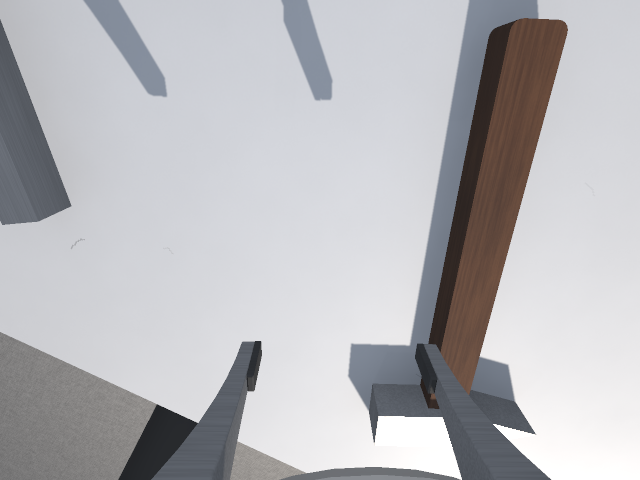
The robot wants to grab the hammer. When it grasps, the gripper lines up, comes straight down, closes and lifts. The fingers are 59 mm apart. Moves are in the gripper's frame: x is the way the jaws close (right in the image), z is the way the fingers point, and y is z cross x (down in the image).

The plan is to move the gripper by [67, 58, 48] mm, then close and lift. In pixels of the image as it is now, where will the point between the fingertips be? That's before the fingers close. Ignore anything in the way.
[446, 374]

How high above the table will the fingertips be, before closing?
12 mm

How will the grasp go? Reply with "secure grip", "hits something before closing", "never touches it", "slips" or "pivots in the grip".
secure grip
